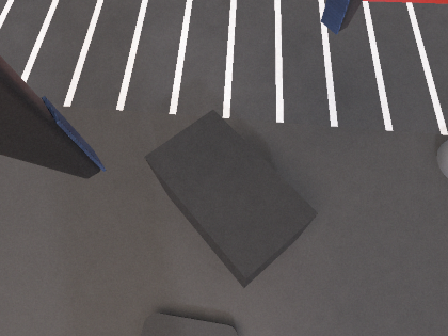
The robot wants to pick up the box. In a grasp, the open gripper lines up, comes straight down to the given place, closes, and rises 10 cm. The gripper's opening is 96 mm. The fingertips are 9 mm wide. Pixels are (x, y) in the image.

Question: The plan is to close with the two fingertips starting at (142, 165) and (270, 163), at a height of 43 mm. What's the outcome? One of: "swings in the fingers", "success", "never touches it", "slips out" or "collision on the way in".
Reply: slips out
